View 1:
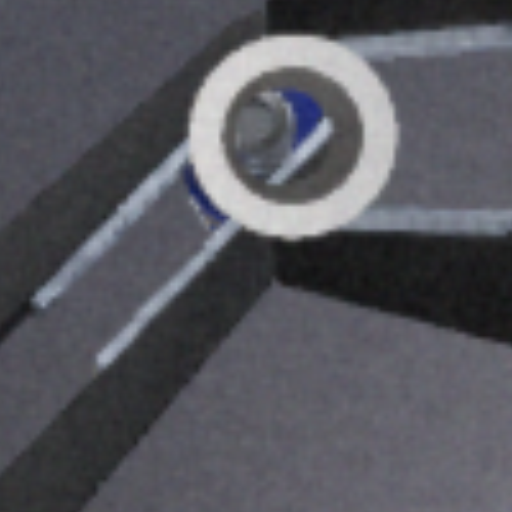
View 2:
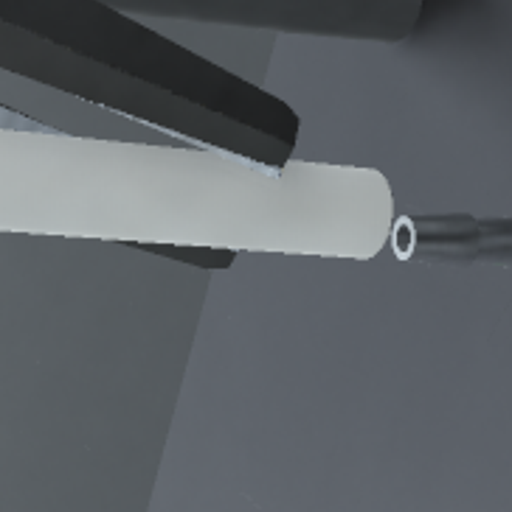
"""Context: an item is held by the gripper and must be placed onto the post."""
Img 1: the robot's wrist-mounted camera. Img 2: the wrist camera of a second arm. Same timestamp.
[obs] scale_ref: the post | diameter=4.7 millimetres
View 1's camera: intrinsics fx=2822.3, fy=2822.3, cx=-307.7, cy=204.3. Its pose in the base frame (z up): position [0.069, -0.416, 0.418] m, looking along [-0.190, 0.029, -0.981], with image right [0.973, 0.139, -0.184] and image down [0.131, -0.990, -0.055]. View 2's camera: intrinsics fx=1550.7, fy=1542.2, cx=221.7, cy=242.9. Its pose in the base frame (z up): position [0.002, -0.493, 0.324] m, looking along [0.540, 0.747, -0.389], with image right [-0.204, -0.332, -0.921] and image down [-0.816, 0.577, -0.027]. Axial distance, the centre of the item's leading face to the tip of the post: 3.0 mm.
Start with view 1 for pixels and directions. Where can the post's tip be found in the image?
[253, 119]

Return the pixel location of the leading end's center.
[282, 136]

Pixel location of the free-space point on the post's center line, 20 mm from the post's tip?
[252, 88]

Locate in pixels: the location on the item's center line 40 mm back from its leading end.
[289, 136]

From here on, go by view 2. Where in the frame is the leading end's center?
[370, 214]

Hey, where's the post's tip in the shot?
[403, 238]

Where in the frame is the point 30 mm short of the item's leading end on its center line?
[24, 182]

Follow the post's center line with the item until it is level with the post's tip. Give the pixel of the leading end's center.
[402, 215]

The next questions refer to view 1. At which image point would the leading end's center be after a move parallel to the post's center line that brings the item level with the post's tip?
[282, 140]

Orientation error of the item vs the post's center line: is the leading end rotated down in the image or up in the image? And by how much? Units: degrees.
up, 4°

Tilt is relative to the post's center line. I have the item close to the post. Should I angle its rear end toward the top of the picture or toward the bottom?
Top

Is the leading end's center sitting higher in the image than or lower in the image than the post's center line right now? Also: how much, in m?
lower, 0.0012 m

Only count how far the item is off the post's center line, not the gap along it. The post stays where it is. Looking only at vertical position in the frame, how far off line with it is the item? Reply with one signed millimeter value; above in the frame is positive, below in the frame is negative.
-1.2 mm

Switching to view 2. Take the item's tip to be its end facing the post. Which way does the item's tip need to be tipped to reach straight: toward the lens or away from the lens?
Toward the lens, by 3°.

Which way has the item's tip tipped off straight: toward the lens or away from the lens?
Away from the lens, by 3°.
